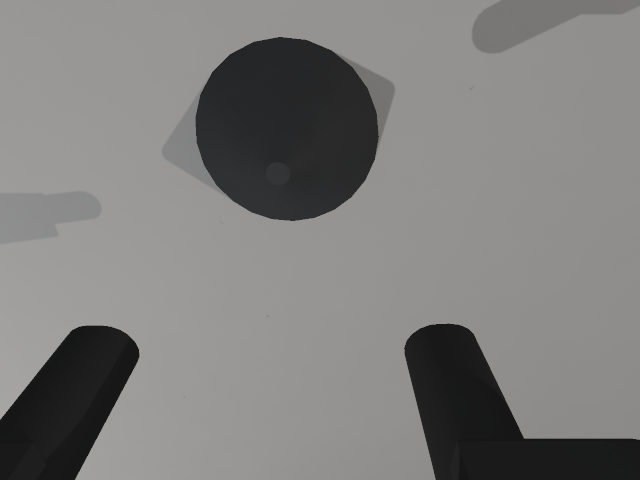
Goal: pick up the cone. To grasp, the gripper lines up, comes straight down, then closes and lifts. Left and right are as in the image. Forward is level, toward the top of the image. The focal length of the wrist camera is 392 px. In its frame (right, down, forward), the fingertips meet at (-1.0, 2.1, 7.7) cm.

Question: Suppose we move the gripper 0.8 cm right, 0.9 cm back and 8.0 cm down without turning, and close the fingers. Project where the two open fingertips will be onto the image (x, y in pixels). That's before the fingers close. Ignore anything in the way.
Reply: (248, 213) and (383, 212)

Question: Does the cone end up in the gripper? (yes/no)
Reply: no

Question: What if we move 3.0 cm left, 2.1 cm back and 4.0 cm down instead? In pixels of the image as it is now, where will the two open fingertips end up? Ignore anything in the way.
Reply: (109, 304) and (275, 303)

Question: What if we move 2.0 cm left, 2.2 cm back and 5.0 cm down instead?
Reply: (155, 286) and (309, 285)
